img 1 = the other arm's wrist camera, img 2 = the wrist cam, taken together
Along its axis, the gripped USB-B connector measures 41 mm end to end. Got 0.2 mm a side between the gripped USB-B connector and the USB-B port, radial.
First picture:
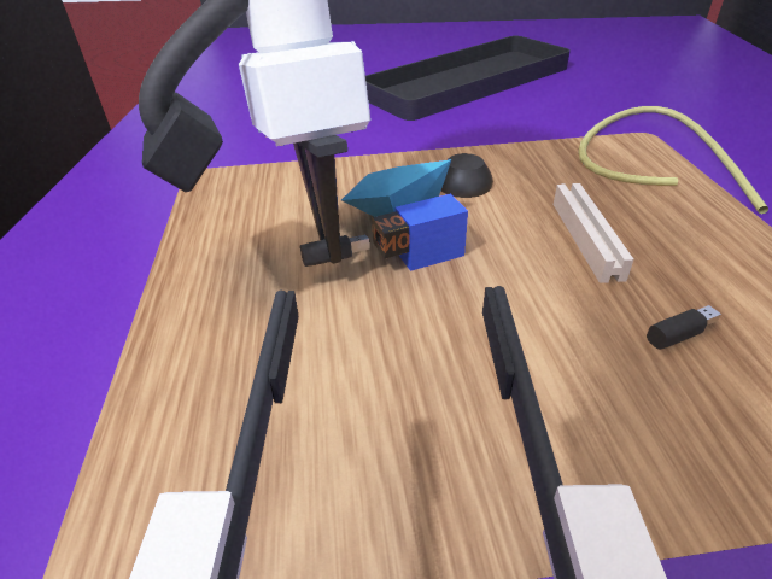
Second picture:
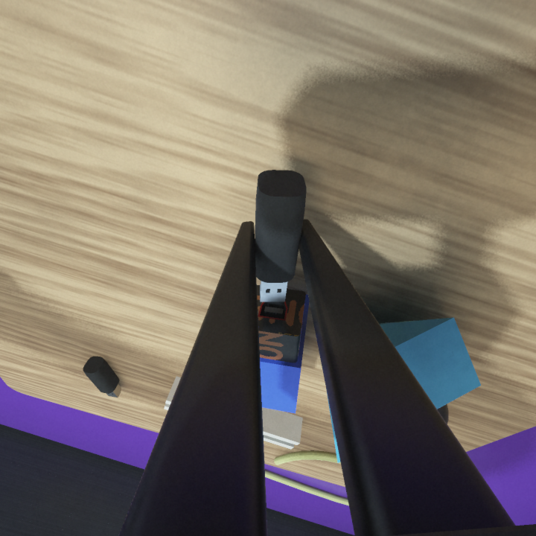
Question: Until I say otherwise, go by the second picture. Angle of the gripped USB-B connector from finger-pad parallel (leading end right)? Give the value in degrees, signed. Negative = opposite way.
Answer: -3
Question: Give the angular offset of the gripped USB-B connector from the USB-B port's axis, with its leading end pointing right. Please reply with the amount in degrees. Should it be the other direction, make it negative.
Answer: -3
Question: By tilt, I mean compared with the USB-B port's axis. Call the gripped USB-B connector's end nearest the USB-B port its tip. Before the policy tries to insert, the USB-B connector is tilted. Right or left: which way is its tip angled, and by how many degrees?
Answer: Left, 3 degrees
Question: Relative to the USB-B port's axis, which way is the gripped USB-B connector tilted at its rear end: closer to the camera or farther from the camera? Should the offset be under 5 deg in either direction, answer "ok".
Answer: ok
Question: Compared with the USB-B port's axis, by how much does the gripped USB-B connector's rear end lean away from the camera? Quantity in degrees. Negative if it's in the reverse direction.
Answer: -1
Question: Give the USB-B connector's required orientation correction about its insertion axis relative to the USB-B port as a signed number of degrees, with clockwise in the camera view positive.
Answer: 14°
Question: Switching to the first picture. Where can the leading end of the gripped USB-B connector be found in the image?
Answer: [368, 242]
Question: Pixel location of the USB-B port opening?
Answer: [378, 238]
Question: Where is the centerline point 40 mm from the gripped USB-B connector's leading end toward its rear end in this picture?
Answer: [304, 255]
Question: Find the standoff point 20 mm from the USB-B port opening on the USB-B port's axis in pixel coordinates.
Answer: [347, 245]
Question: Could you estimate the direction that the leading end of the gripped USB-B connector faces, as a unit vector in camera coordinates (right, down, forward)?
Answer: [0.95, -0.22, 0.24]
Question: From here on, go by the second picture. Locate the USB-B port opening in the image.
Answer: [273, 308]
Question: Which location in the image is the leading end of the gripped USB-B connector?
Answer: [271, 293]
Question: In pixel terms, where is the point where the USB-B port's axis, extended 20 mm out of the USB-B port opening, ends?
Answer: [274, 266]
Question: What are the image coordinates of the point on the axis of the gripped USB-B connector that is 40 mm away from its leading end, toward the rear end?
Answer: [281, 187]
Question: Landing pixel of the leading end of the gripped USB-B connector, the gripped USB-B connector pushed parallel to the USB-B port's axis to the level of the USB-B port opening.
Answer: [271, 307]
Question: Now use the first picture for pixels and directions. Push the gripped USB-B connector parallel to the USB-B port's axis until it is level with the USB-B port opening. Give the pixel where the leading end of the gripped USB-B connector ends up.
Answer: [378, 239]
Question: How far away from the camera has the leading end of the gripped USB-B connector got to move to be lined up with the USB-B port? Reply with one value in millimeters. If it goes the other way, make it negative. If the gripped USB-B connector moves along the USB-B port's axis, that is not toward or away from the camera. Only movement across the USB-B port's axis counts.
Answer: 0
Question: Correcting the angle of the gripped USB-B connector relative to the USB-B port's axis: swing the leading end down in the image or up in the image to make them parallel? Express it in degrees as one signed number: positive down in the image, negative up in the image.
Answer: -3
